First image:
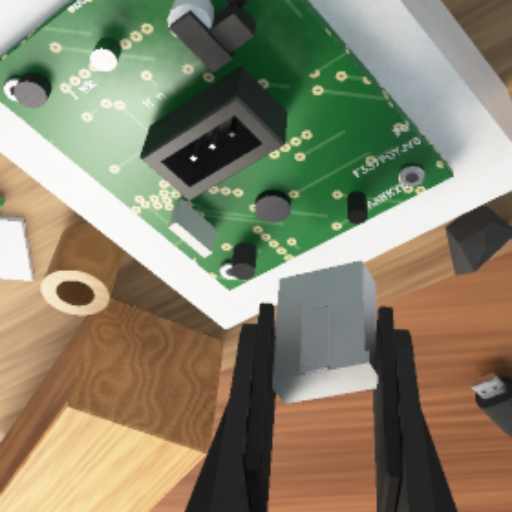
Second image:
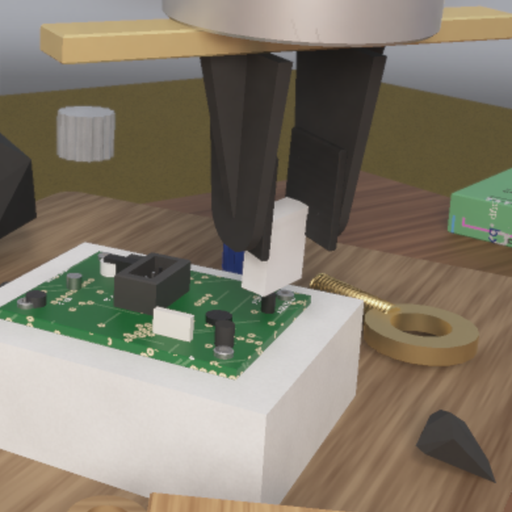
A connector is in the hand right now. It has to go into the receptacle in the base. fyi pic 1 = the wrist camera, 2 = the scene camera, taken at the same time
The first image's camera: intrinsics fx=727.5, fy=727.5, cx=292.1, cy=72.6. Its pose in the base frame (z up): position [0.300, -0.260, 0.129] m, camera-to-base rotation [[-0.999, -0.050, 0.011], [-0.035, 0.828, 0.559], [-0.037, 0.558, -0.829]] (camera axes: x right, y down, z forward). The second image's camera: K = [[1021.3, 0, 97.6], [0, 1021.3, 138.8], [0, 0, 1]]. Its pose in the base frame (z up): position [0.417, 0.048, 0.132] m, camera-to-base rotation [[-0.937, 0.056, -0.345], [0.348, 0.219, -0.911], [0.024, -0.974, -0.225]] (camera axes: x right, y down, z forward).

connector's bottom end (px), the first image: x=327, y=279
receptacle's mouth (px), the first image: x=211, y=152
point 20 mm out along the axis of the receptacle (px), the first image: x=192, y=246
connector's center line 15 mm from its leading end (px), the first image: x=325, y=357
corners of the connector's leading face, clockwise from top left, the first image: x=279, y=277, x=362, y=258, x=375, y=281, x=294, y=298
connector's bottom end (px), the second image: x=271, y=283
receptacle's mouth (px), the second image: x=153, y=266
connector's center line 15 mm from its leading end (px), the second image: x=277, y=226
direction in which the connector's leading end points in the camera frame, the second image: [-0.04, 0.95, 0.30]
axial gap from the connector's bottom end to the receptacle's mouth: 2.6 mm
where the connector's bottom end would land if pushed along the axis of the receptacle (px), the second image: x=271, y=293
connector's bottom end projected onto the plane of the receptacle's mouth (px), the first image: x=327, y=267
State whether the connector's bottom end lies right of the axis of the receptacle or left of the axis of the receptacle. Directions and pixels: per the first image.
right
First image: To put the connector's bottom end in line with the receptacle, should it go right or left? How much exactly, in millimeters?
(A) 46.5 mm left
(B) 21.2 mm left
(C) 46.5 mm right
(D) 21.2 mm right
B
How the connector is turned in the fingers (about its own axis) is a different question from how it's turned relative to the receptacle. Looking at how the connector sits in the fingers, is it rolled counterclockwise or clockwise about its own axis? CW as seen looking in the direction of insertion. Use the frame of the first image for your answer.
counterclockwise
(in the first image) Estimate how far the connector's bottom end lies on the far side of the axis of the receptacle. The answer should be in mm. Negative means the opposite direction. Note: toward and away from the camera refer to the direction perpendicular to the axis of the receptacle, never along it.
+24.9
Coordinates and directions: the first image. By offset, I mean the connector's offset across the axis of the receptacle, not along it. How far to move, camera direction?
24.9 mm toward the camera.
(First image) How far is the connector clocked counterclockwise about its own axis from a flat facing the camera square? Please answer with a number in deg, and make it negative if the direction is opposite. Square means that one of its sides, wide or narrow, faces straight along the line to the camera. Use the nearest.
+23
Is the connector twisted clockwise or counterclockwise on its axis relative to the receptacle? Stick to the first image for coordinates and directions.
clockwise
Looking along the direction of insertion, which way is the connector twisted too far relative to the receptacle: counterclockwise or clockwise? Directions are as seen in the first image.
clockwise
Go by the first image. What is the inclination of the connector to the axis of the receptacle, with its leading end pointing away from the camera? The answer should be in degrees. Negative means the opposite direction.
-4
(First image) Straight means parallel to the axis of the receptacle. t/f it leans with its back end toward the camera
false
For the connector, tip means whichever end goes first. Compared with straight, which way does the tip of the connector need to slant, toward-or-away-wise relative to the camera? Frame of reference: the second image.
Toward the camera
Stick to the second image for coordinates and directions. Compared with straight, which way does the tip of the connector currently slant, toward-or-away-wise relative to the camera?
Away from the camera
